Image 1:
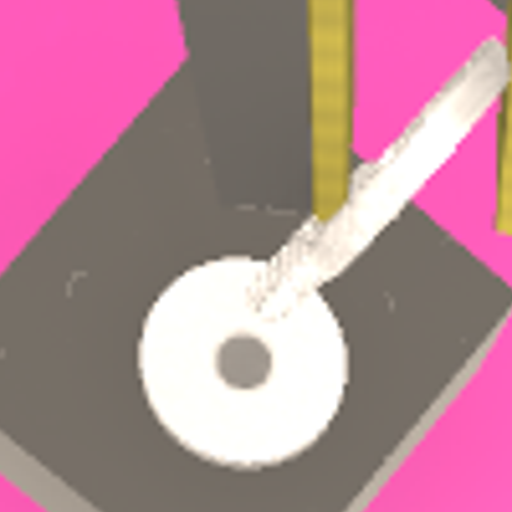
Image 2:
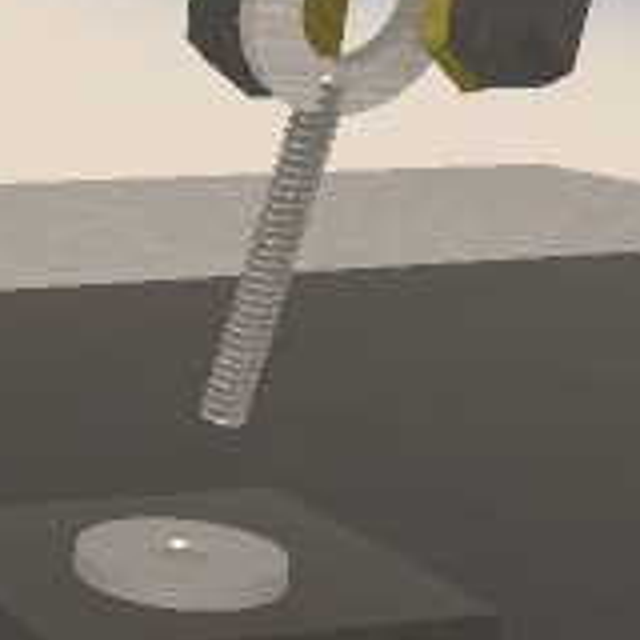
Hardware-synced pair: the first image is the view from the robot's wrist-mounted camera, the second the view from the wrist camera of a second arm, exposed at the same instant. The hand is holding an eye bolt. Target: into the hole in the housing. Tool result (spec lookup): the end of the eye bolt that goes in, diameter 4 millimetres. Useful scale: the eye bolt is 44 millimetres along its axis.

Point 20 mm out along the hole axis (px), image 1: [254, 285]
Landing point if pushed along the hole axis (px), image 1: [262, 341]
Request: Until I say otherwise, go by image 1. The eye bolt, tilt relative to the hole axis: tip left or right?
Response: Left
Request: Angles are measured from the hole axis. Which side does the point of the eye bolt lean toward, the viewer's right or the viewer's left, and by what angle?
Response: The viewer's left, 11.9°
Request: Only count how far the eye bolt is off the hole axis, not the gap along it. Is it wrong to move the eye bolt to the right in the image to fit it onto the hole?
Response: Yes
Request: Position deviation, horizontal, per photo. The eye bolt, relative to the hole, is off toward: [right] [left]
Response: Right
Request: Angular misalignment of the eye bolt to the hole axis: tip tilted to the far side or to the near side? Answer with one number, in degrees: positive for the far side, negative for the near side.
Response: 1.3
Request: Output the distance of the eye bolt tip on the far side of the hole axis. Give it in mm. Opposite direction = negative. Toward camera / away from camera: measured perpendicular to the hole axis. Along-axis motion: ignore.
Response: 2.0
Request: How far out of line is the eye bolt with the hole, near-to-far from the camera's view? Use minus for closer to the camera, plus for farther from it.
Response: +2.0 mm
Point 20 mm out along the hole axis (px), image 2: [207, 321]
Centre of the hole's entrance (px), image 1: [244, 360]
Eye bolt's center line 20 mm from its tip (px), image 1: [340, 228]
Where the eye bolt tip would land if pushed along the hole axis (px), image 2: [206, 549]
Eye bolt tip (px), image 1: [269, 298]
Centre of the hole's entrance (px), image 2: [181, 550]
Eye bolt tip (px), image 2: [222, 417]
